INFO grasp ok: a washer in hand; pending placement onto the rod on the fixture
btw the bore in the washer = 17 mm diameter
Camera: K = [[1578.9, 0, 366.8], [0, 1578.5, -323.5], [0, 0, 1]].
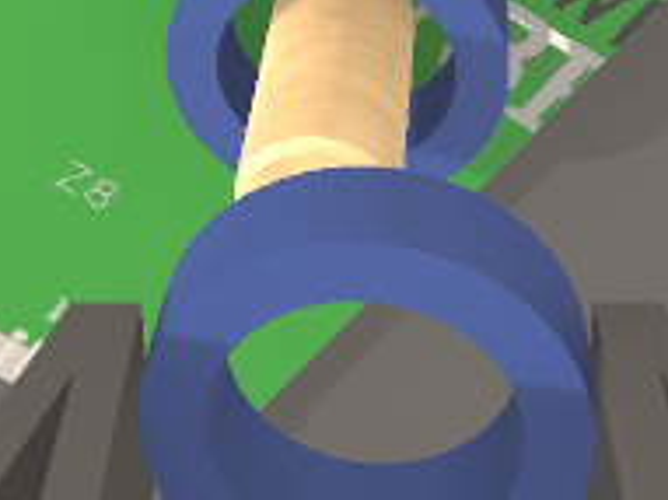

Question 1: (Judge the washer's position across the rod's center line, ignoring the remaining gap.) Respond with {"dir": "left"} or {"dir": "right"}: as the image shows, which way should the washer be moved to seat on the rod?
{"dir": "left"}

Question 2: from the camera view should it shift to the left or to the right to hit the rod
to the left

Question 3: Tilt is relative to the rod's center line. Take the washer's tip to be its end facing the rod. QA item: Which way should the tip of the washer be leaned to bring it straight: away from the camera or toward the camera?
The tip should be leaned 6° toward the camera.
